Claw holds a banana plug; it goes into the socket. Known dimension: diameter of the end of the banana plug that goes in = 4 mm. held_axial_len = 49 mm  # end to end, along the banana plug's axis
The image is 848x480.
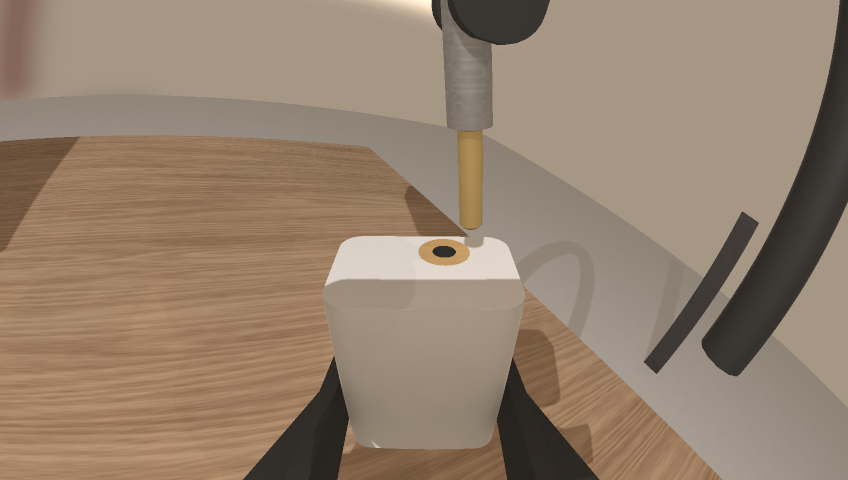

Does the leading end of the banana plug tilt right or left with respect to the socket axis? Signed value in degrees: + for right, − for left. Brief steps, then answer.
Leading end at (470, 226)
30 mm back along its center line: (467, 49)
If it were straight, that would be at (480, 49)
The difference has a component of 13.0 px left
At about 6.69 px/mm, that's 13.0 / 6.69 = 1.9 mm
Its back end leans asin(1.9 / 30) = 4° that way, so its leading end points right
=> +4
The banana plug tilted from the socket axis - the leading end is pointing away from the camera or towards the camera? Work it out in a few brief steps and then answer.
If it were straight, the banana plug would be seen about 63° from end-on
It's seen about 61° from end-on
Its back end leans 63 - 61 = 2° towards the camera, so its leading end points away from the camera
=> Away
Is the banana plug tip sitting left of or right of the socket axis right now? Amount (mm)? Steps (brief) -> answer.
Leading end at (470, 226), socket at (444, 251)
Gap along the axis ≈ 7.9 mm
Pushed straight in, it lands at (468, 263)
Its miss has a component of 24.5 px right
Scale that way ≈ 5.23 px/mm
Offset = 24.5 / 5.23 = 4.7 mm
=> 4.7 mm right
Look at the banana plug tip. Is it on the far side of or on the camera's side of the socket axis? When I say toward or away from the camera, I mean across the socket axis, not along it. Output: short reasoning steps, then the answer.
Leading end at (470, 226), socket at (444, 251)
Gap along the axis ≈ 7.9 mm
Pushed straight in, it lands at (468, 263)
Its miss has a component of 10.7 px towards the camera
Scale that way ≈ 2.75 px/mm
Offset = 10.7 / 2.75 = 3.9 mm
=> Camera's side
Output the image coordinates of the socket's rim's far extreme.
(444, 245)
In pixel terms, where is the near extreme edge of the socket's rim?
(443, 257)
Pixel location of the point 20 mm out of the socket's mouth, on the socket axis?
(447, 152)
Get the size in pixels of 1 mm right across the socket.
5.1
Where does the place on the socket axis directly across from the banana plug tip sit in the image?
(445, 215)
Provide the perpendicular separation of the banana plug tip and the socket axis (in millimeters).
6.1
